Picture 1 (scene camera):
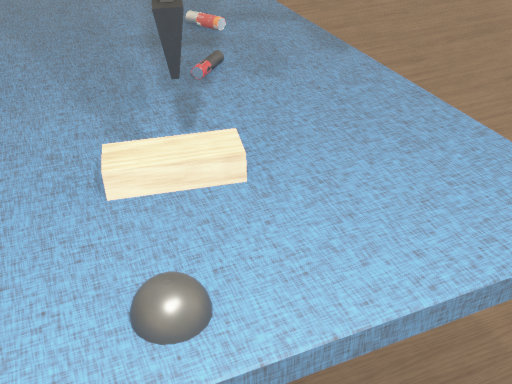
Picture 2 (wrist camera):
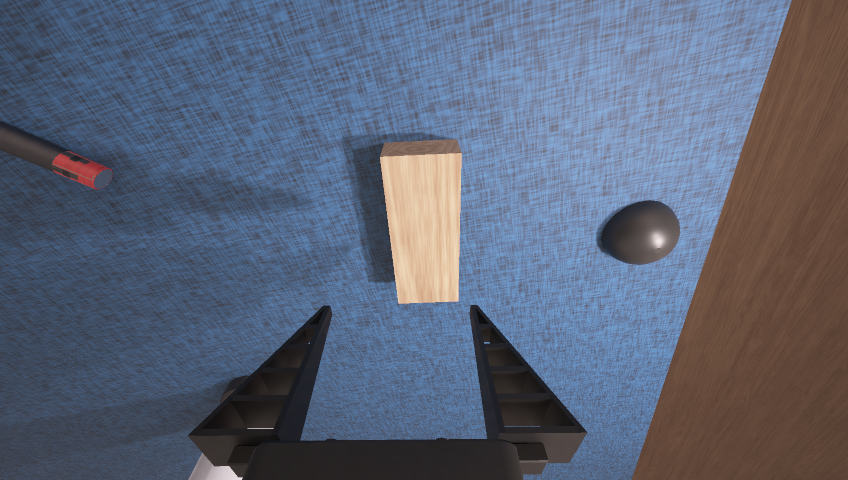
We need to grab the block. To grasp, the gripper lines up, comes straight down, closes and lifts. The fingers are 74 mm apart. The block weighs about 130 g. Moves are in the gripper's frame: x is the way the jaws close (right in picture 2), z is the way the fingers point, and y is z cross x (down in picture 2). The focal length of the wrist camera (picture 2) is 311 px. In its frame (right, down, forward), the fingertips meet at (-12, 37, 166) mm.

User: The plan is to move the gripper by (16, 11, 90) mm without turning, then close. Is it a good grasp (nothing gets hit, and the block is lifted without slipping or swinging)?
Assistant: Yes

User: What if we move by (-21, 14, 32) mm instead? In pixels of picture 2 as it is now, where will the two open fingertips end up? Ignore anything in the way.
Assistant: (314, 288) and (429, 287)

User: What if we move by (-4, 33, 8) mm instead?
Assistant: (336, 337) and (457, 337)
